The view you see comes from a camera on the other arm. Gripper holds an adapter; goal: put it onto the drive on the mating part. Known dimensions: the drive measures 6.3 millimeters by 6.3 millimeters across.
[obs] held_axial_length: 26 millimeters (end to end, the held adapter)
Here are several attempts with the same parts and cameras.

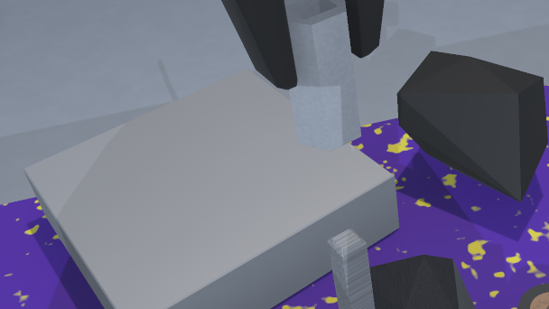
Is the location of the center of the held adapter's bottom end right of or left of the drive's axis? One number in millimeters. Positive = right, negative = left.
0.0

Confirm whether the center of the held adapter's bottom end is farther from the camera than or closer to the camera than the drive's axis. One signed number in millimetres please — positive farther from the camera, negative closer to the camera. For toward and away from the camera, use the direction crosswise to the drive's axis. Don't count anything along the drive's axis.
0.0

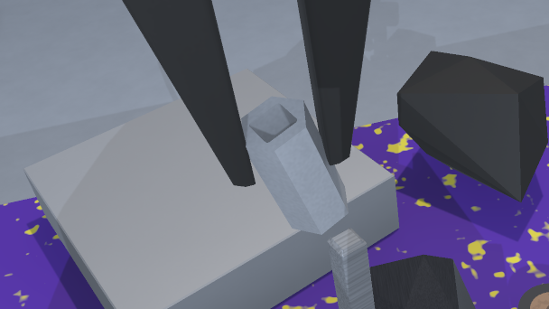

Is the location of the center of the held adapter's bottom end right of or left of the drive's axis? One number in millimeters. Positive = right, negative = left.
-4.4

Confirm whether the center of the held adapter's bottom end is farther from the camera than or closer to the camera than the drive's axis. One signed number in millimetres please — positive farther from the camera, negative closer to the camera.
-2.7

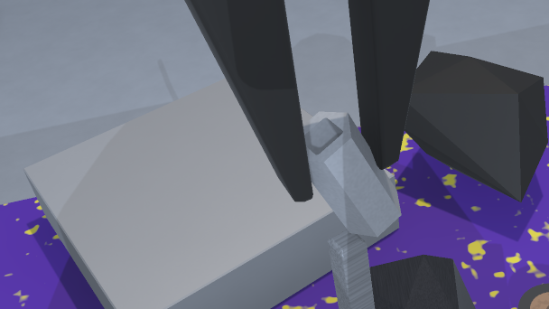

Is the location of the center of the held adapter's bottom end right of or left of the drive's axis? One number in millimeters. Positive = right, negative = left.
6.6

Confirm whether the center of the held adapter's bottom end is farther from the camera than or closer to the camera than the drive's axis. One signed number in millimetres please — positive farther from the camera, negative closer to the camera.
2.2

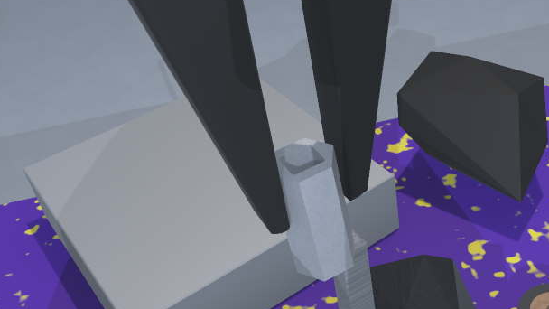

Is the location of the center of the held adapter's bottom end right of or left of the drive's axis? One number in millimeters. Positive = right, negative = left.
-4.7

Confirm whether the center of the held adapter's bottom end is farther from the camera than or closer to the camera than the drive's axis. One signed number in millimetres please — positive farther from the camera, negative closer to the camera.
-5.0

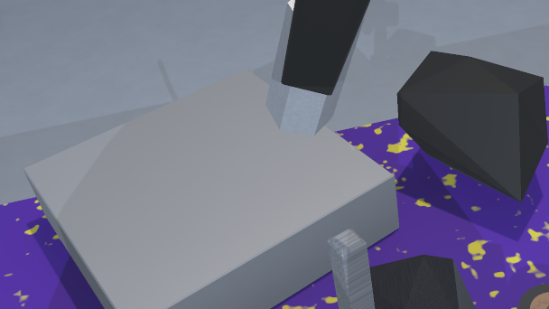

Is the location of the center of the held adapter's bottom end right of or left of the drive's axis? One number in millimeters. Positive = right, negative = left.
-5.2

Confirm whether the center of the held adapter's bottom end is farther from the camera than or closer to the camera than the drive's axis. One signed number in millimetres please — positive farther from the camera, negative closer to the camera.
7.8

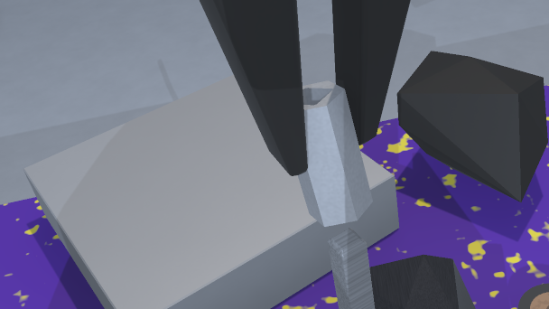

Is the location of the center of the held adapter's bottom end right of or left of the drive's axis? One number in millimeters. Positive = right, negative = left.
-0.1

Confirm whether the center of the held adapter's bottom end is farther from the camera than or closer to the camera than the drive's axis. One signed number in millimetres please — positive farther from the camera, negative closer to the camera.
0.1

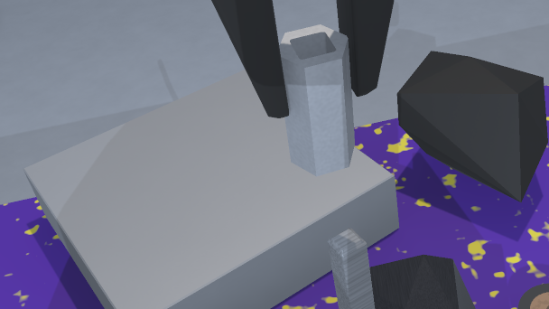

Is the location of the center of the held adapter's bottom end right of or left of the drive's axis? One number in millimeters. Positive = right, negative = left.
-1.9

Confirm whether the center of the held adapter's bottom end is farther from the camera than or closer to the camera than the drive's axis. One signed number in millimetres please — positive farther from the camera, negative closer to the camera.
3.4
